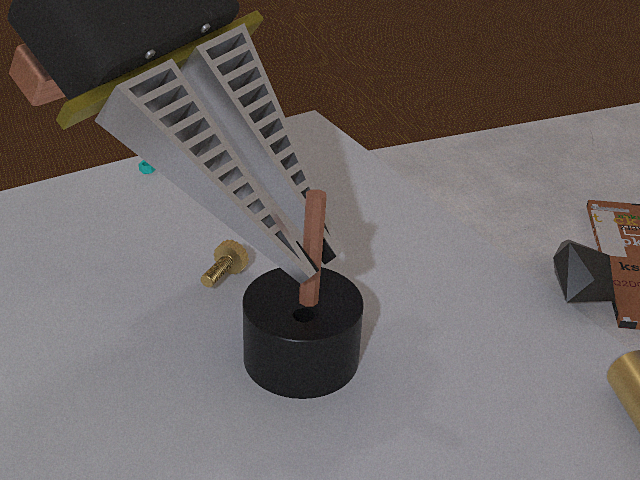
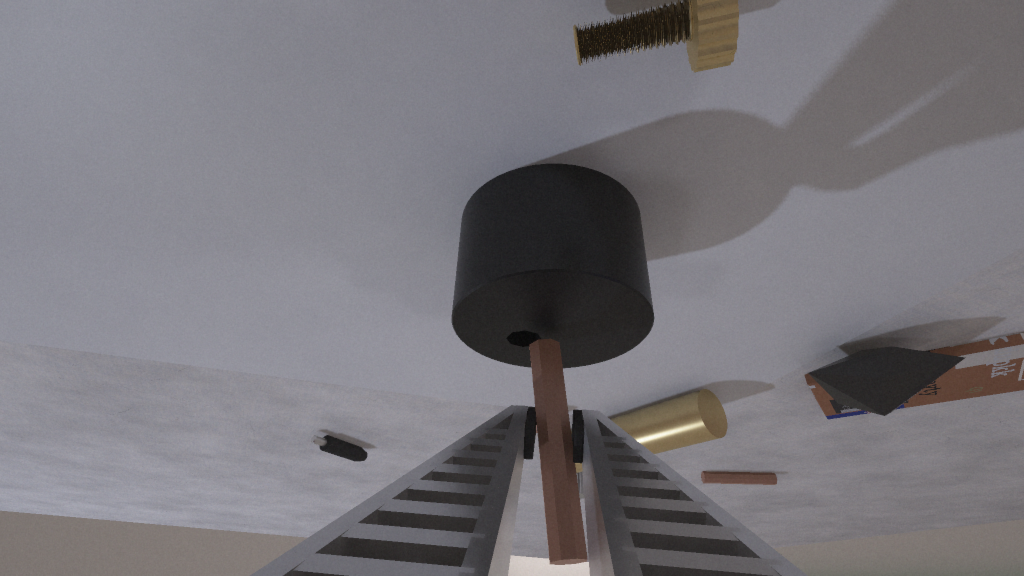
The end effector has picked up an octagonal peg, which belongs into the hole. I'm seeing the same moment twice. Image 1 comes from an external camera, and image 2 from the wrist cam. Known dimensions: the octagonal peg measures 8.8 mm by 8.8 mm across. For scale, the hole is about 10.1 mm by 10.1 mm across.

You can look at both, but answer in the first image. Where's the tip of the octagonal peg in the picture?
[308, 301]
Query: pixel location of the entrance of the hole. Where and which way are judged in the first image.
[303, 315]
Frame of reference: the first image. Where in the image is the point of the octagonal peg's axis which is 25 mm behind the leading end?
[311, 256]
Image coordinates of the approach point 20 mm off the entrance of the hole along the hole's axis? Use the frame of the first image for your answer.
[304, 281]
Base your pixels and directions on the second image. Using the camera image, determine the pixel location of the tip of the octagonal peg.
[544, 346]
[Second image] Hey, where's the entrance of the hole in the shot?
[523, 338]
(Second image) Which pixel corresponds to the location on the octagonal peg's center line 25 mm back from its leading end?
[553, 428]
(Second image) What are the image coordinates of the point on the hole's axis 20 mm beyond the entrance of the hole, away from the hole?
[522, 401]
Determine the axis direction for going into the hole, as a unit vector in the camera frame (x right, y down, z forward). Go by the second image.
[0.03, -0.85, 0.53]
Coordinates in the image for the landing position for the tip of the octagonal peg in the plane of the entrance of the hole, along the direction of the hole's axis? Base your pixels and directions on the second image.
[544, 335]
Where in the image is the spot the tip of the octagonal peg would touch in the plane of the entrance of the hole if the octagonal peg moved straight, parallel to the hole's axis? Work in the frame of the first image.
[308, 306]
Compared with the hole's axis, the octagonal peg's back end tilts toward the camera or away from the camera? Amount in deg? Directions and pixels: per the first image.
5° away
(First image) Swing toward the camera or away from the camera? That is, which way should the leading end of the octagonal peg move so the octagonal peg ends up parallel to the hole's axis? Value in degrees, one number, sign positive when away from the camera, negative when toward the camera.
5
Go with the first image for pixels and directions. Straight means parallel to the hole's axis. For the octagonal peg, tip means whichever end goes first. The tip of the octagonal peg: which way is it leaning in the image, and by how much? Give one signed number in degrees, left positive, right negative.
2°
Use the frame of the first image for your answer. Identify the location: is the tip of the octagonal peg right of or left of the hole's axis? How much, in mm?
2.1 mm right
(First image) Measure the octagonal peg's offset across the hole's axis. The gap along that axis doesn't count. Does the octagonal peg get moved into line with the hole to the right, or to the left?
left
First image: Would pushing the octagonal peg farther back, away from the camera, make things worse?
Yes
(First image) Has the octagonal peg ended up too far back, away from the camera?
Yes
